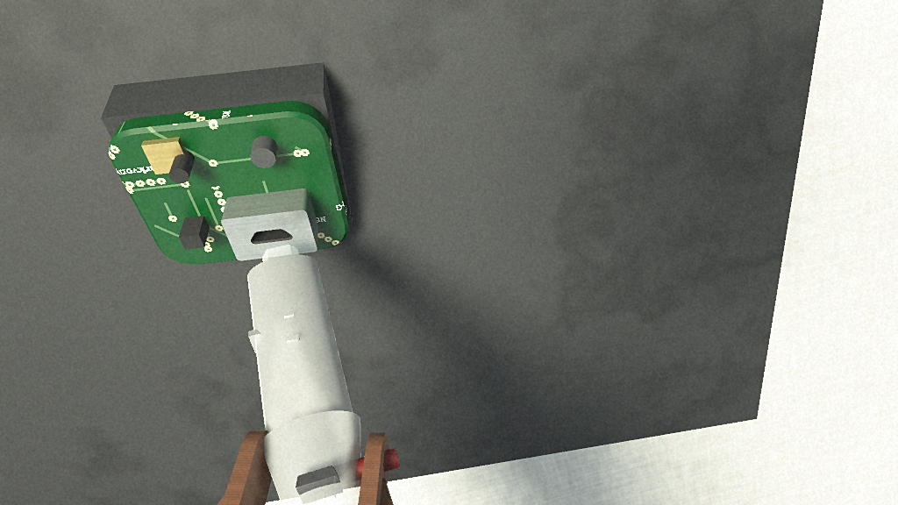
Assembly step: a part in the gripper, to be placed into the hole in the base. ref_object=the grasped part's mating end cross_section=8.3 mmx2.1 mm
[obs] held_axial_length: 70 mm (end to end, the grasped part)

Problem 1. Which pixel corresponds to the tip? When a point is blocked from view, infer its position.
[279, 249]
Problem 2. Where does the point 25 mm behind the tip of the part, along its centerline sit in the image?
[293, 328]
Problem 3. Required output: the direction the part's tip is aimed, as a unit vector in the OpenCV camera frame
[-0.31, -0.66, 0.68]
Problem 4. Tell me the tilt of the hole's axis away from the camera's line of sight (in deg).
43
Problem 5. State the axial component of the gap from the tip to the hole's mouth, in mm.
6
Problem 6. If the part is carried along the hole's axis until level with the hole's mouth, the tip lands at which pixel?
[281, 233]
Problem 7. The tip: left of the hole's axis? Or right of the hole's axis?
right
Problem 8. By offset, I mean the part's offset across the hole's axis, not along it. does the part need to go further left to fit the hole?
yes
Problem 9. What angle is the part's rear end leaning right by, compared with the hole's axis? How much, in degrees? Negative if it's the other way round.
11
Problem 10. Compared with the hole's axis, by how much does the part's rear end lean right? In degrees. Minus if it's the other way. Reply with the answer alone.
11
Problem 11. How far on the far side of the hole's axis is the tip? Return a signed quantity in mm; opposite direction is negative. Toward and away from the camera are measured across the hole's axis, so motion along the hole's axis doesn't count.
-1
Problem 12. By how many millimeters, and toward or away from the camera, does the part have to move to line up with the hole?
1 mm away from the camera.
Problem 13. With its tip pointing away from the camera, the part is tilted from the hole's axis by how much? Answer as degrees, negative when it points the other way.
3
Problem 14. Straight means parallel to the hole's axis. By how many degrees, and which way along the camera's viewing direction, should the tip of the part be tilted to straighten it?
3° toward the camera
